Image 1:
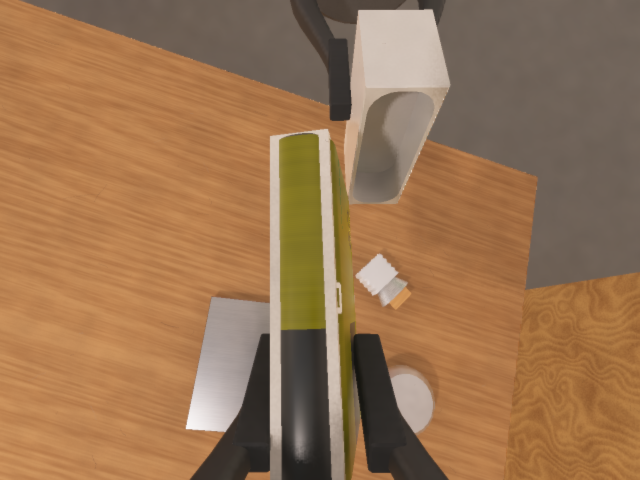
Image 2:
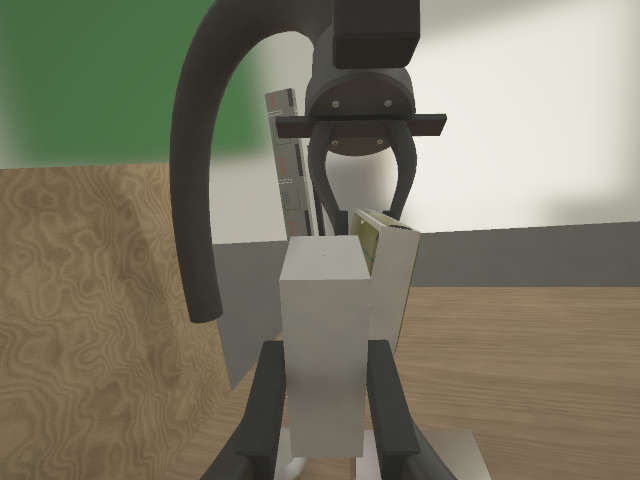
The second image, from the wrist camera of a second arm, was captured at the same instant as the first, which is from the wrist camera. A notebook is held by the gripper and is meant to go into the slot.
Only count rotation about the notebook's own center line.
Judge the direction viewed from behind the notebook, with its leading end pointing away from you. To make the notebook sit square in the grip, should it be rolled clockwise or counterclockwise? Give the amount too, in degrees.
10 degrees clockwise

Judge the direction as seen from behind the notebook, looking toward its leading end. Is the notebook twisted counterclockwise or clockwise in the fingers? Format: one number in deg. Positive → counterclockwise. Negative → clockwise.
10

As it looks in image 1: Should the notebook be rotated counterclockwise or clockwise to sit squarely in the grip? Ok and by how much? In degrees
10 degrees clockwise

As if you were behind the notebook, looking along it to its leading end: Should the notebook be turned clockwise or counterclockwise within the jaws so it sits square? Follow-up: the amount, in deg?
10 degrees clockwise
